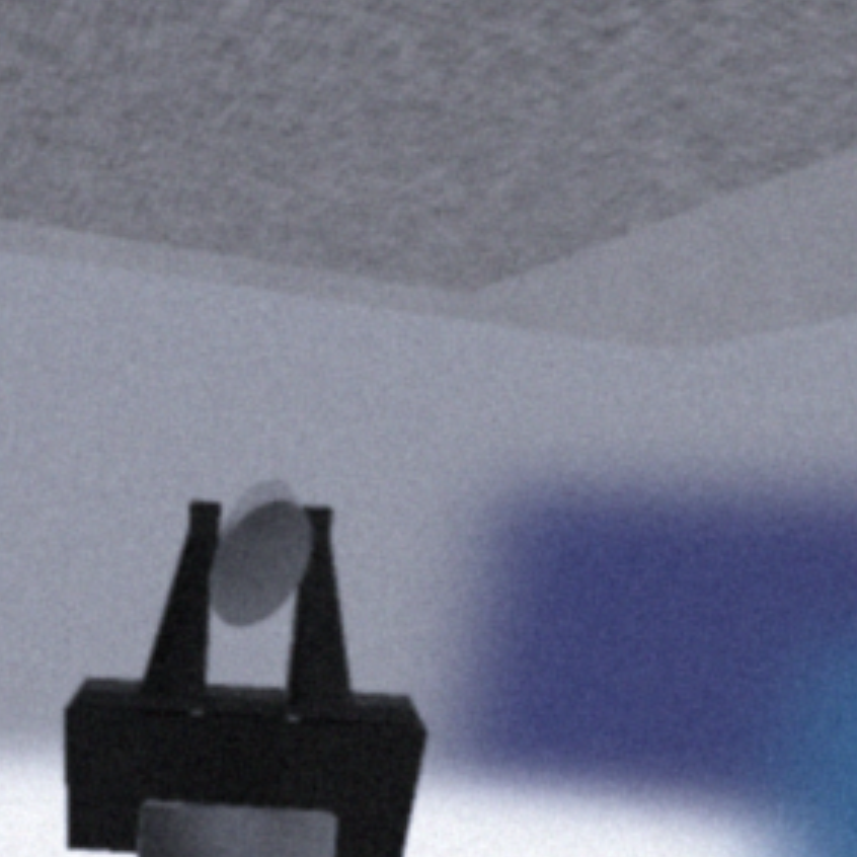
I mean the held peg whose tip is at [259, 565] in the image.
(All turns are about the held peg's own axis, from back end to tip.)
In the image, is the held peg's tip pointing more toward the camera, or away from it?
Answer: toward

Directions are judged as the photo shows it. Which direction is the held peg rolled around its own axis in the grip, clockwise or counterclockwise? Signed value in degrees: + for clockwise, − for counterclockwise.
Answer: 30.3

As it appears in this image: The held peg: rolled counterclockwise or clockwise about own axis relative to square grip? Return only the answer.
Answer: clockwise
